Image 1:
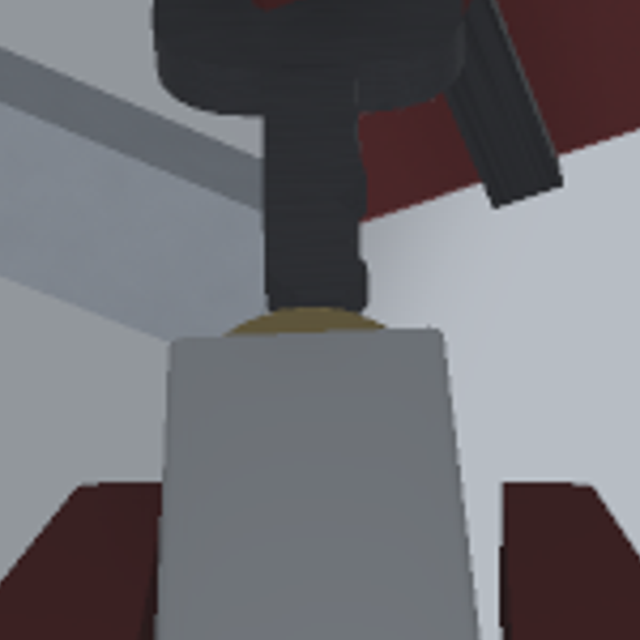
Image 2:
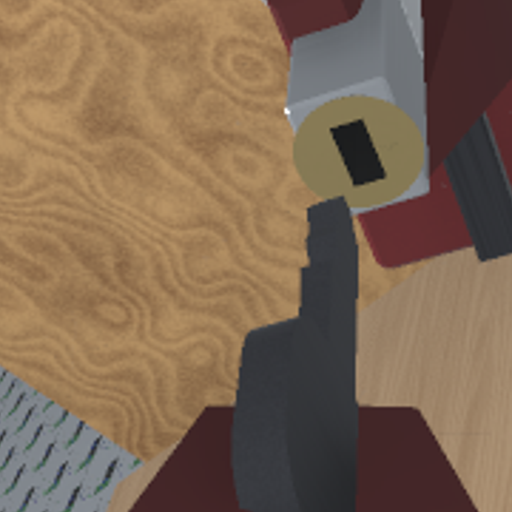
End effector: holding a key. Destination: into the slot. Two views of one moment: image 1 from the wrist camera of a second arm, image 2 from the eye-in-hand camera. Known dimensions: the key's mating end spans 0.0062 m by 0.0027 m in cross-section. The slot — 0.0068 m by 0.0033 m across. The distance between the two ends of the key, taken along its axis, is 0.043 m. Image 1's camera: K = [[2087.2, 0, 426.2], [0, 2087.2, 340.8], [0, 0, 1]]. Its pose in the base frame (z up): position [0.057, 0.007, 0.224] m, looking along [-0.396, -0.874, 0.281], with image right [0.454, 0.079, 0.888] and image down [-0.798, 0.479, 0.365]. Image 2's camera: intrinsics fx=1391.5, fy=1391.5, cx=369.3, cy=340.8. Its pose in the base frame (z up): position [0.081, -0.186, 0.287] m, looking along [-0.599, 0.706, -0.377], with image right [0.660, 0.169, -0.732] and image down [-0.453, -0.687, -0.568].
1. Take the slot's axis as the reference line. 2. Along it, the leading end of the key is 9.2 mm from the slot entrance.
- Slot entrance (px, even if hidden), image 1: (309, 404)
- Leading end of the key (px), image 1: (323, 320)
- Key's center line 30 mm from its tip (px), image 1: (309, 35)
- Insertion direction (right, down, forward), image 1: [0.07, 0.63, -0.78]
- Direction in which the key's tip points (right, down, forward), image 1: [0.07, 0.62, -0.78]
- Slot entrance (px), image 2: (358, 153)
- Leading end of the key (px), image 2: (332, 207)
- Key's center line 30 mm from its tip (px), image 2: (320, 449)
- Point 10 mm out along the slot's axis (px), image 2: (356, 215)
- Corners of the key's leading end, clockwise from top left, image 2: (314, 203), (343, 195), (350, 211), (322, 220)
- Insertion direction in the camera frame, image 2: [0.01, -0.64, 0.76]
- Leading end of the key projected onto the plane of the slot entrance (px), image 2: (335, 151)
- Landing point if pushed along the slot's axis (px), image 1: (329, 433)
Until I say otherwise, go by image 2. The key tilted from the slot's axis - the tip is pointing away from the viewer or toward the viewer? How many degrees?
0 degrees
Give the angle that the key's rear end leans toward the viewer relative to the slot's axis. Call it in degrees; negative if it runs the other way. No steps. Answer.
0
